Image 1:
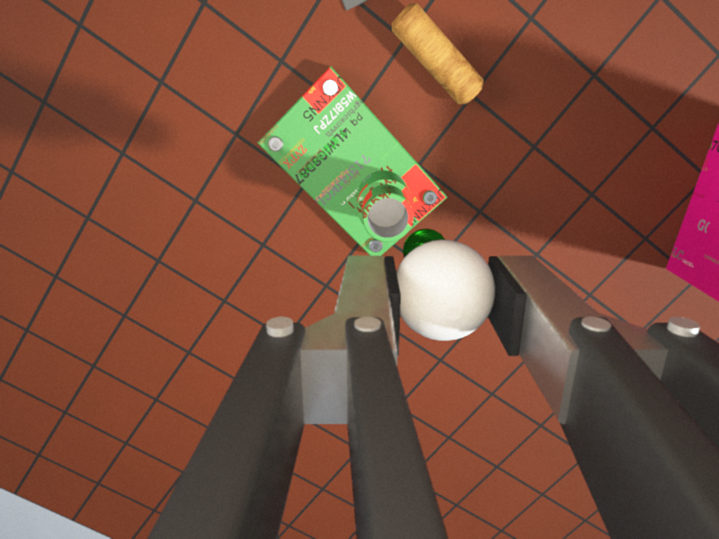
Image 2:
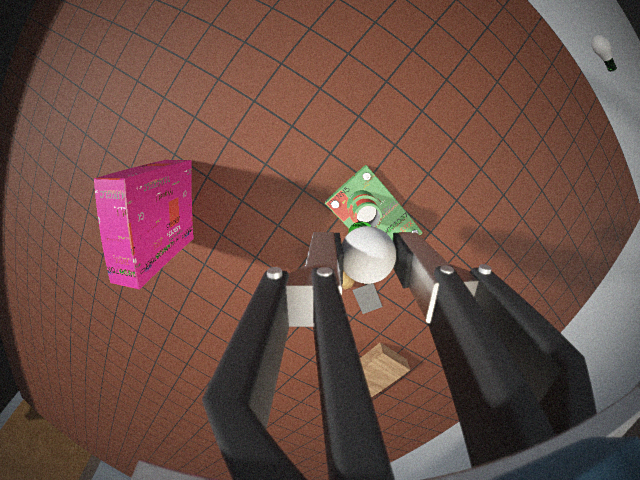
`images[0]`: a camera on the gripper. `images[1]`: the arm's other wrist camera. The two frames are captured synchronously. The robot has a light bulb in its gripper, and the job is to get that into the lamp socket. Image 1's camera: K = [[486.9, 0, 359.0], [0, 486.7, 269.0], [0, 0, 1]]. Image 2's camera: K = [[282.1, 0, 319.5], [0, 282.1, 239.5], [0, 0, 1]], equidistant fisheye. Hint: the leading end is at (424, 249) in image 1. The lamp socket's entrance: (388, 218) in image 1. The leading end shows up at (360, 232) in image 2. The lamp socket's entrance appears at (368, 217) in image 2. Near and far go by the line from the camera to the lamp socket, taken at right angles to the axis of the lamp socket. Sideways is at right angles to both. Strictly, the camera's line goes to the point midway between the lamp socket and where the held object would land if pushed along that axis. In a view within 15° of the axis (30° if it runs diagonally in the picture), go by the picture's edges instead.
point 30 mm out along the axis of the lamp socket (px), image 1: (394, 244)
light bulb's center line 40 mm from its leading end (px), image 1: (451, 309)
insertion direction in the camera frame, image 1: [-0.01, -0.37, 0.93]
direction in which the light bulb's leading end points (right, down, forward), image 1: [-0.03, -0.38, 0.92]
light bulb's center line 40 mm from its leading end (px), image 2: (370, 264)
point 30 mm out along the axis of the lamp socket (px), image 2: (376, 233)
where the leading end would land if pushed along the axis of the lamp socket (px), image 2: (354, 216)
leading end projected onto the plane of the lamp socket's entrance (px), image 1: (412, 220)

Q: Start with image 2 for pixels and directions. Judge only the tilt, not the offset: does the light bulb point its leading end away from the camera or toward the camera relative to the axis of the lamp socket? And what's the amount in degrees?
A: away, 1.4°

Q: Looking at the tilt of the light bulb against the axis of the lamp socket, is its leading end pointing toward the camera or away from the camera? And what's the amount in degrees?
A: away, 1.4°

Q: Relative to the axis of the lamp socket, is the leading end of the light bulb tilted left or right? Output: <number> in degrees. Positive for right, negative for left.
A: 0.9

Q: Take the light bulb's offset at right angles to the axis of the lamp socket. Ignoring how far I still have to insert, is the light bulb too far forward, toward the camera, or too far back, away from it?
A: It's too far forward.

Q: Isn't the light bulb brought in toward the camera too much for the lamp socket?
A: Yes

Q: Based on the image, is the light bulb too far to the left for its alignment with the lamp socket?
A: Yes
